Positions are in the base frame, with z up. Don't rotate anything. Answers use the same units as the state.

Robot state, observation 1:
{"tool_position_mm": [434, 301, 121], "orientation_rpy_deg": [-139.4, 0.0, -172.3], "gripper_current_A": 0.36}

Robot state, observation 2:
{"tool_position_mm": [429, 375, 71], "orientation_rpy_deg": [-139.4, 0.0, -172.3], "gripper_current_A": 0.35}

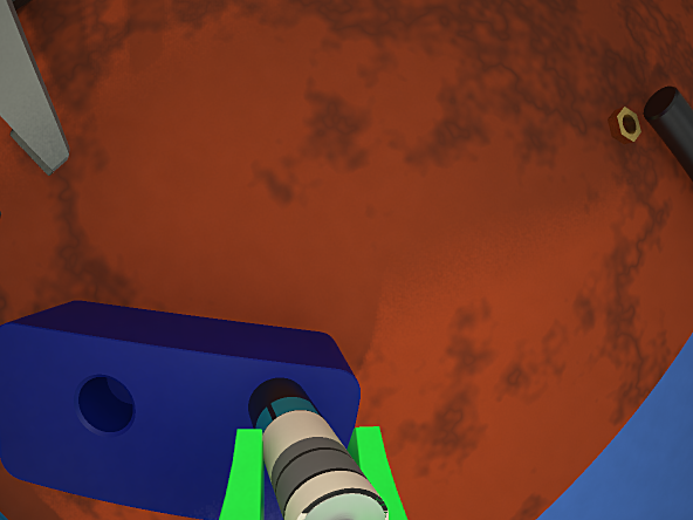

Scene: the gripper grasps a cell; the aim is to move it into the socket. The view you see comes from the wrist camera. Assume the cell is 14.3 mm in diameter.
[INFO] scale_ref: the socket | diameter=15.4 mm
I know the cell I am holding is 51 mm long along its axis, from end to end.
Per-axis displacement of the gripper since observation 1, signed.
[-5, 74, -50]
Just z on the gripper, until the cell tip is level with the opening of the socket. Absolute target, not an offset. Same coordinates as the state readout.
[429, 375, 69]
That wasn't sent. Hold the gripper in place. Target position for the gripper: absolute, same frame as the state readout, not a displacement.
[429, 375, 71]
